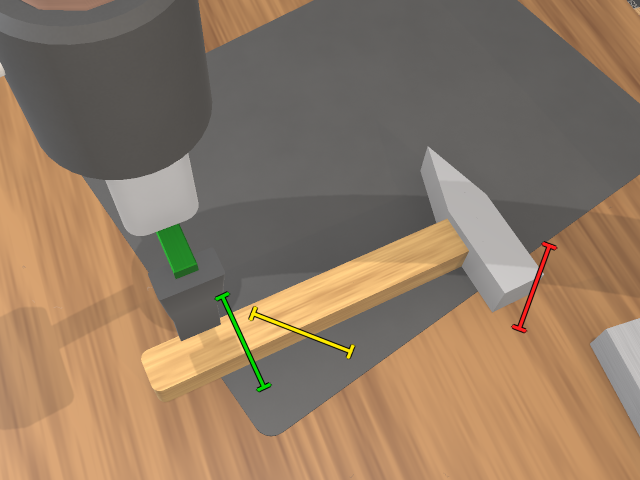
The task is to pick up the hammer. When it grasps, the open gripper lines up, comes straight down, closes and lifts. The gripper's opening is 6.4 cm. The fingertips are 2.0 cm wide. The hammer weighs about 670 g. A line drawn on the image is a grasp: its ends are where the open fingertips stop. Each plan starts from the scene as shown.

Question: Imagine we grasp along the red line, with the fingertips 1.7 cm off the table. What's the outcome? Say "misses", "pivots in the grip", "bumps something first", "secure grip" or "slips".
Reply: slips

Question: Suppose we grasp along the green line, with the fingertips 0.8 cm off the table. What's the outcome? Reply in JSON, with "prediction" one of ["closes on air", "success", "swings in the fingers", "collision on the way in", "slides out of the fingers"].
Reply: {"prediction": "swings in the fingers"}
